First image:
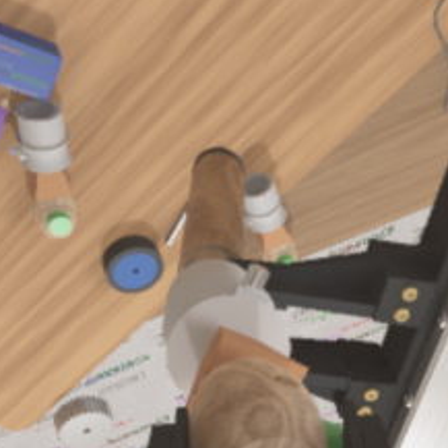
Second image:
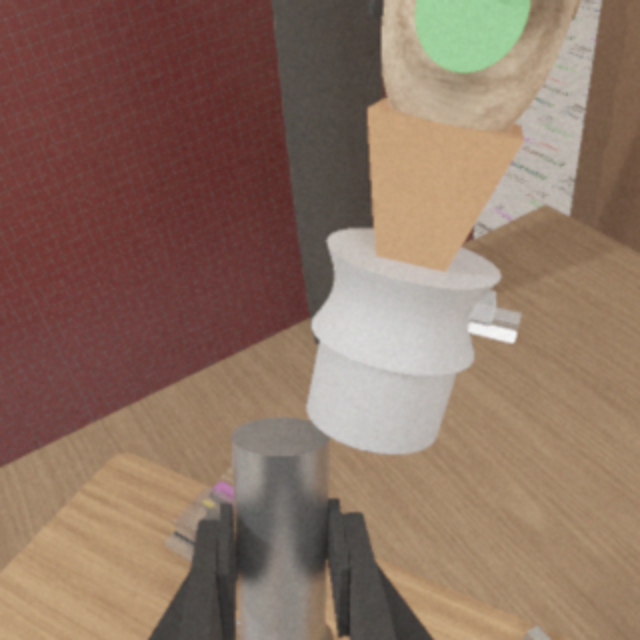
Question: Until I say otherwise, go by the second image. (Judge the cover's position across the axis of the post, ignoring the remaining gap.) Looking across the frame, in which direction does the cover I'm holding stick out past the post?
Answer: To the right.
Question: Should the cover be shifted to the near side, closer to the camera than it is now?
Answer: Yes
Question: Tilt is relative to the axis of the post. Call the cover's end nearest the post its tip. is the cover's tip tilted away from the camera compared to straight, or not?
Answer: yes
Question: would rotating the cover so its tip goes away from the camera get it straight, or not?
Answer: no
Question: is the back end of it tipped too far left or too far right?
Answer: right
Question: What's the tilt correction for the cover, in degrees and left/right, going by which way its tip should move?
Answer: 10° right
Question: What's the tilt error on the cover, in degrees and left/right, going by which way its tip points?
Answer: 10° left
